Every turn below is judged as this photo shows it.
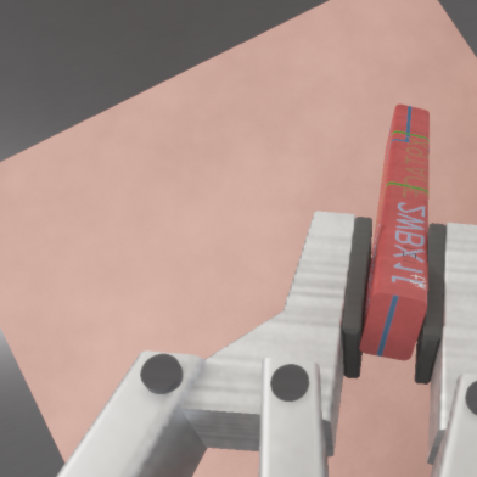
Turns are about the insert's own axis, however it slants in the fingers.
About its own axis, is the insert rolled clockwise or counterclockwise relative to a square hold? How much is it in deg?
clockwise, 8 degrees
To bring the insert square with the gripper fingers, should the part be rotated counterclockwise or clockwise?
counterclockwise
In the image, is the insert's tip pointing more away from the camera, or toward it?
away
